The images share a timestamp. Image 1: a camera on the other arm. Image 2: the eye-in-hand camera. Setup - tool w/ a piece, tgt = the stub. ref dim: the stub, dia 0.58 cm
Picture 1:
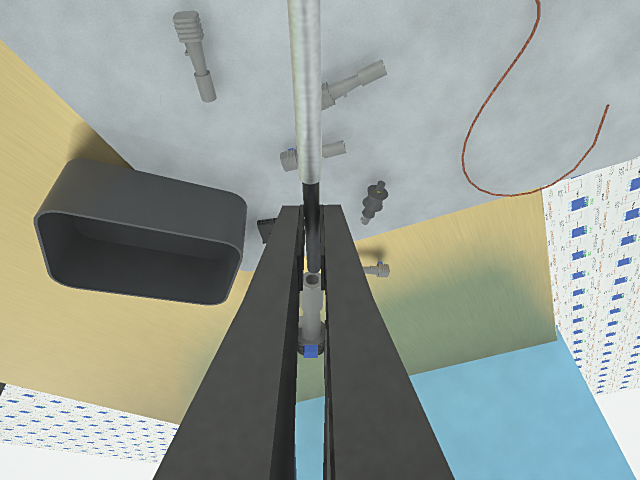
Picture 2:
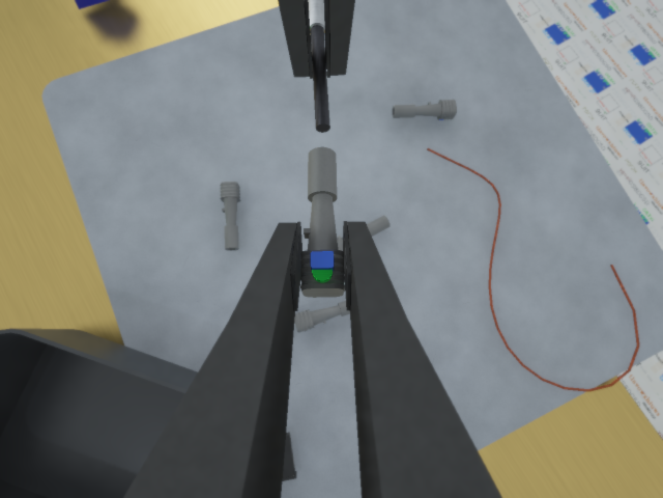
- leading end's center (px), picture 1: [312, 279]
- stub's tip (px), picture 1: [313, 268]
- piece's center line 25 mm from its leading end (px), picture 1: [311, 312]
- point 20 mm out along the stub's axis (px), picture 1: [315, 295]
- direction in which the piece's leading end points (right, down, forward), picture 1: [0.03, -0.73, -0.68]
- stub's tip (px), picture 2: [323, 128]
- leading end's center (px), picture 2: [322, 154]
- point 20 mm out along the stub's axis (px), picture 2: [325, 174]
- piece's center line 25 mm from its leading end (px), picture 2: [322, 213]
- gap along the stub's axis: 10 mm
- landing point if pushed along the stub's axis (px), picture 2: [320, 131]
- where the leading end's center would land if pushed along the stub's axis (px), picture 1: [311, 264]

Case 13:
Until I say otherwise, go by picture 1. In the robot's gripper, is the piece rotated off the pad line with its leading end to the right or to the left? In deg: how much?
0°

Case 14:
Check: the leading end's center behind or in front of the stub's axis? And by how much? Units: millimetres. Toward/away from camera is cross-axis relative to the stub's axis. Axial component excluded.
2 mm behind

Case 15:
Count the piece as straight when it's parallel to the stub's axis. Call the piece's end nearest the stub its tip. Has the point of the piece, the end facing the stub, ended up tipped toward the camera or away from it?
Away from it

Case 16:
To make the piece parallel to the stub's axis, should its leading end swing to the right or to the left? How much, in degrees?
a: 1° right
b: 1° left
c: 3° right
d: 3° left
d

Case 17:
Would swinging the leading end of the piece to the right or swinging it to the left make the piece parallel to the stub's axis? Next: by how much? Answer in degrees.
3° left

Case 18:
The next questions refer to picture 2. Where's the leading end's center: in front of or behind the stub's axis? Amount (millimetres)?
2 mm behind

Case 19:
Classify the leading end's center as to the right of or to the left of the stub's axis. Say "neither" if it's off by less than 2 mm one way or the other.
neither

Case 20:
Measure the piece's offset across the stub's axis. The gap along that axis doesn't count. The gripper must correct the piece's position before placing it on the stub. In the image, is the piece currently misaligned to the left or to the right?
To the left

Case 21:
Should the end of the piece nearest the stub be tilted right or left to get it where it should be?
left
